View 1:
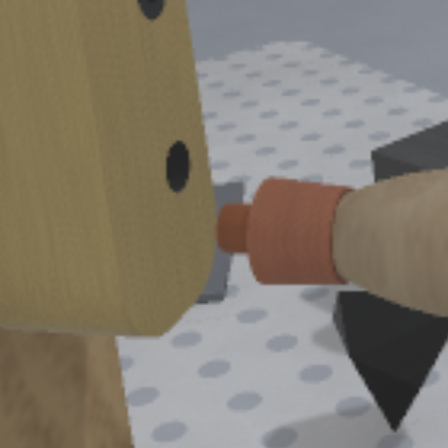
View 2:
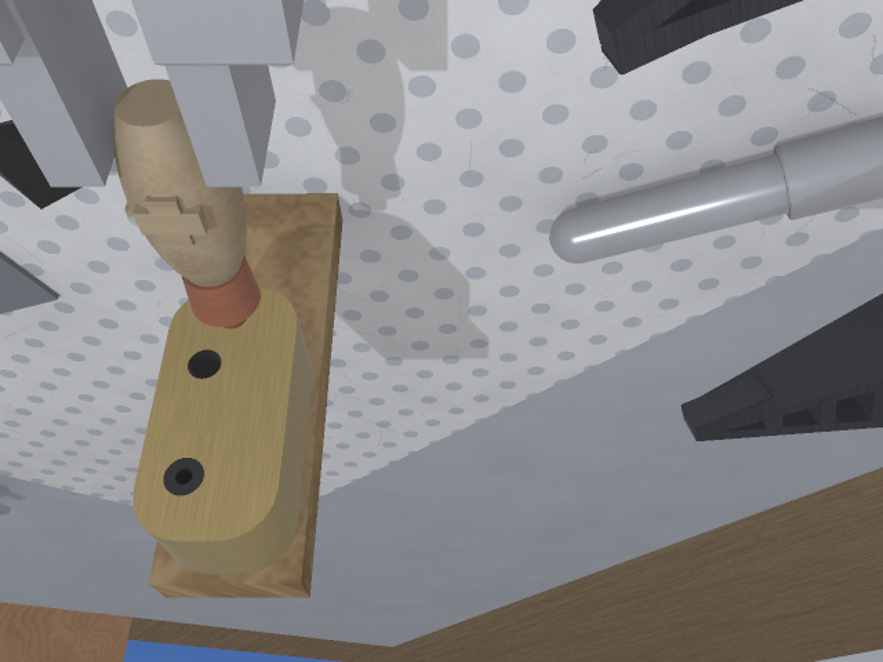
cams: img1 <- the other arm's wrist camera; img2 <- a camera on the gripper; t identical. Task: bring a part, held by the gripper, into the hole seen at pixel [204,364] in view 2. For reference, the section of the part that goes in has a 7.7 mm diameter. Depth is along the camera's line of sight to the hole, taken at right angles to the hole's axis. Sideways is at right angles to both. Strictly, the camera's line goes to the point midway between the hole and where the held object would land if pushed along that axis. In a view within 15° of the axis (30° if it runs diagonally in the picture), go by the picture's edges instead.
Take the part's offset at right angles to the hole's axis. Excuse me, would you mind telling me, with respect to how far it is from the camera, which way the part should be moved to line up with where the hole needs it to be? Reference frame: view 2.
Nearer the camera

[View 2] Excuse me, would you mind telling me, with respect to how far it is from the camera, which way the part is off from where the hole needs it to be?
Too far from the camera

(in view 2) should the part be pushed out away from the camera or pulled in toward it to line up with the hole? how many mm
pulled in toward the camera, 1.0 mm

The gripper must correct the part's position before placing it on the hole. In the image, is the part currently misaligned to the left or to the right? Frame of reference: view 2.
To the right

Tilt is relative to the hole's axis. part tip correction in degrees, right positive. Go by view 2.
1.5

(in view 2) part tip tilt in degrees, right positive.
-1.5
